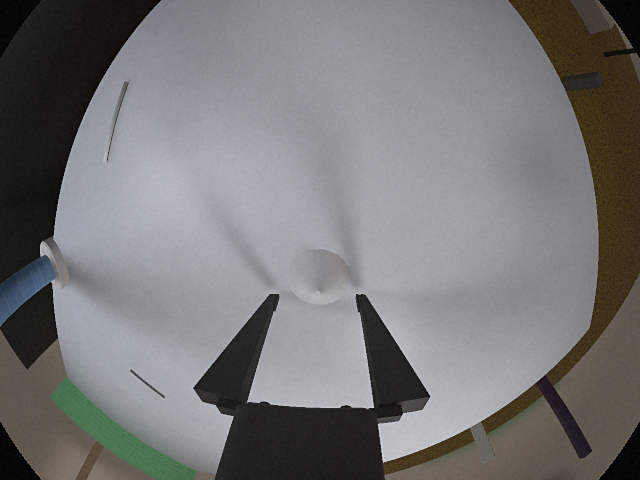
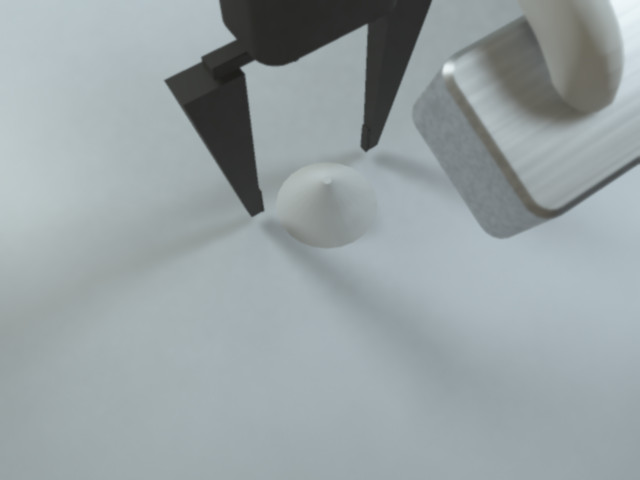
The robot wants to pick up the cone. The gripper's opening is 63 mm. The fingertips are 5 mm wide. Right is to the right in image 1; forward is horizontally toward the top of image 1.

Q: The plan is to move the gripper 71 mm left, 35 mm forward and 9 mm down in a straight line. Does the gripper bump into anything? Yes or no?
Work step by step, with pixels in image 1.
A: Path of the gripper's tip: [317, 296] to [232, 251]
Height above the table: 6 mm to -3 mm
After 12 mm, a finger hits the cone at [343, 288].
Answer: Yes
